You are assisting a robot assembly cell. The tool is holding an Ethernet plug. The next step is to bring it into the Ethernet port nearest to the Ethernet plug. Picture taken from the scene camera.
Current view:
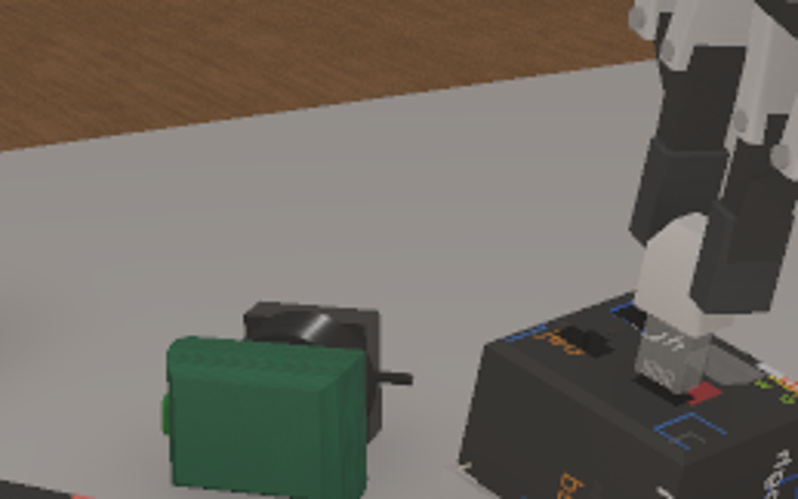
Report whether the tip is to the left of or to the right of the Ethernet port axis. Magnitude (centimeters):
0.0 cm
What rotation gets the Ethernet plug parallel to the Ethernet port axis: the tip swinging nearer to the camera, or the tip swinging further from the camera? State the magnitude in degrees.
0°
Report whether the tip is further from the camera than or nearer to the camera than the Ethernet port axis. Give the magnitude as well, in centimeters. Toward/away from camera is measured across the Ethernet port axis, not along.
0.0 cm
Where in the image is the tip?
[666, 378]
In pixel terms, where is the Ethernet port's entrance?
[663, 388]
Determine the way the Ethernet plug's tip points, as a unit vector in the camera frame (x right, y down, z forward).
[-0.12, 0.90, 0.43]
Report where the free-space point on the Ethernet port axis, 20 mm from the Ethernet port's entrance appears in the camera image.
[685, 304]
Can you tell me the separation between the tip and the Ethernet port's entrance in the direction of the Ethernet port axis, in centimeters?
0.2 cm
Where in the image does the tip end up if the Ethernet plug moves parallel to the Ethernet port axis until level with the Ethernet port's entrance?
[663, 388]
